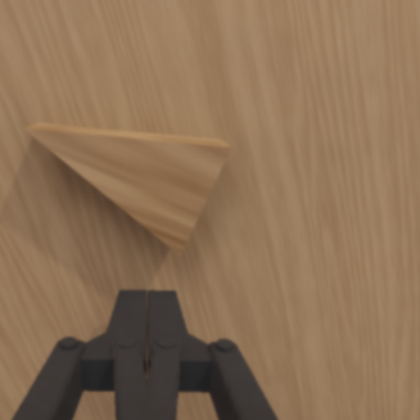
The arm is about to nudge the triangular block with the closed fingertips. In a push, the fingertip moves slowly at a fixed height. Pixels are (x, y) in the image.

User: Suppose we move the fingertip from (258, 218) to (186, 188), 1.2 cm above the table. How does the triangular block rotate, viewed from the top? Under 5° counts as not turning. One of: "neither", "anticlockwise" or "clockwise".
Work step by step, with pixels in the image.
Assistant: In the image, it goes mostly left.
The center of mass is at (147, 174).
The push's line passes through the center of mass.
Pushing left, through the center of mass, slides it with almost no turn.
Answer: neither
